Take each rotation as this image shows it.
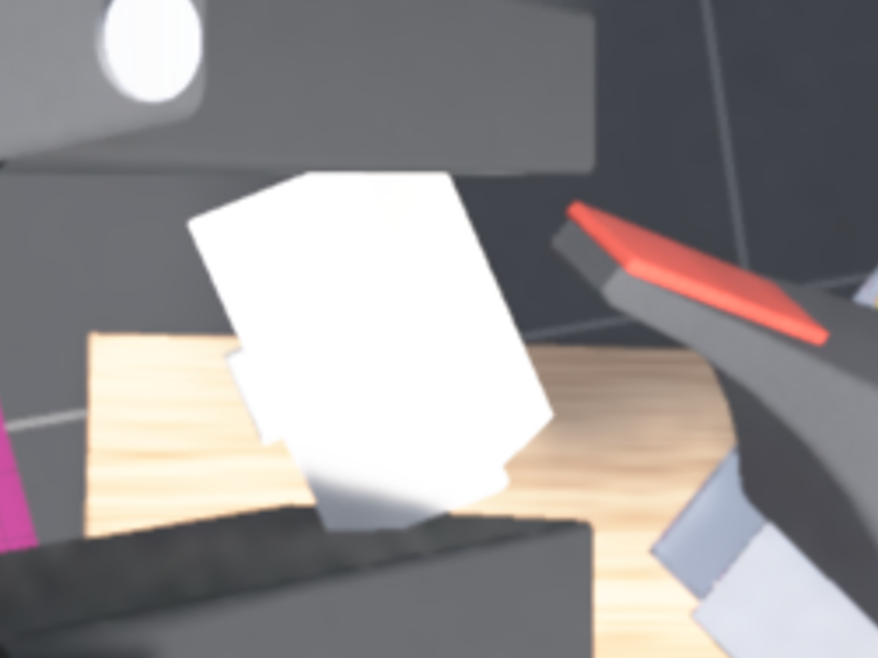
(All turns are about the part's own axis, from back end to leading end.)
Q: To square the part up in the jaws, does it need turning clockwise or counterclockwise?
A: clockwise
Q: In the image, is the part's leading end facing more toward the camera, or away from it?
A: away
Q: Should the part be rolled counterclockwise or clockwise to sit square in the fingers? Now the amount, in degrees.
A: 22° clockwise
